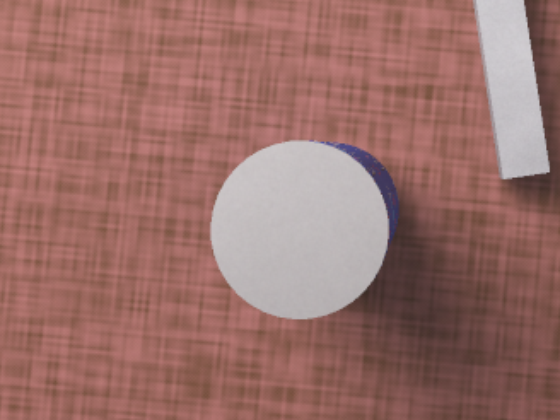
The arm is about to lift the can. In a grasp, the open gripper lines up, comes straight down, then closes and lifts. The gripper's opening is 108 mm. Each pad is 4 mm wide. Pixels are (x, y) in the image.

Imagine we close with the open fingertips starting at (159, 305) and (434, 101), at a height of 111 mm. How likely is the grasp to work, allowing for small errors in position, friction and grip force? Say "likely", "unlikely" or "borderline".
likely
